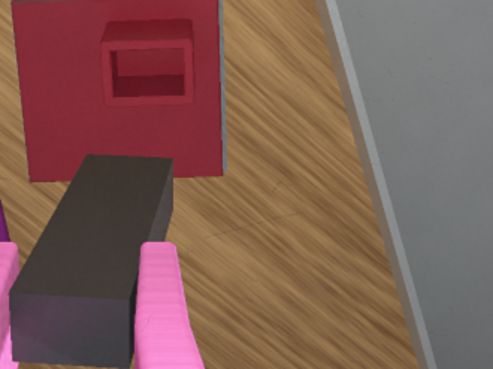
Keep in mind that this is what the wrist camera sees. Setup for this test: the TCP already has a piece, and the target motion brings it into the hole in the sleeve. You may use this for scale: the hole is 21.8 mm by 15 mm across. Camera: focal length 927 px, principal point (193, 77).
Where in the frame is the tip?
(130, 182)
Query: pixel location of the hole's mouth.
(147, 74)
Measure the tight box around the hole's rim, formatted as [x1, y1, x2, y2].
[110, 49, 184, 98]
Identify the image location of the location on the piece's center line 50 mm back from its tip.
(83, 296)
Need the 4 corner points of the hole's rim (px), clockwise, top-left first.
(110, 51), (182, 49), (184, 95), (113, 98)
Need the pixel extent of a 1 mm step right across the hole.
3.3
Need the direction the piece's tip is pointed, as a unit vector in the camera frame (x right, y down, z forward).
[0.09, -0.28, 0.96]
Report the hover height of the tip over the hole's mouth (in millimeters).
81 mm
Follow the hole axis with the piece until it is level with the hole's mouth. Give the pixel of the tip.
(146, 61)
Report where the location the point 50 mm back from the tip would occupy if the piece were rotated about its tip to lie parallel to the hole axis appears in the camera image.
(111, 314)
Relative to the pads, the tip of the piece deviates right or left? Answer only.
right
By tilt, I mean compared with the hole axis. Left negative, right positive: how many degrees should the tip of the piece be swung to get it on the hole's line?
-6°
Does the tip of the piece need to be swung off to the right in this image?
No.
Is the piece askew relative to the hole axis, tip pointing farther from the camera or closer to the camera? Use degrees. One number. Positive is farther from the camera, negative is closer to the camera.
3
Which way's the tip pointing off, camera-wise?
Away from the camera.
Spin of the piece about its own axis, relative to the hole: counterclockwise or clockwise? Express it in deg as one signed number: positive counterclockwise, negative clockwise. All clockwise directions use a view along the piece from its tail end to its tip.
-2
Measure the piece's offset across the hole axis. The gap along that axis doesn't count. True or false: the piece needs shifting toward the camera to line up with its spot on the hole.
False
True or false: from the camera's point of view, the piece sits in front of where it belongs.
True
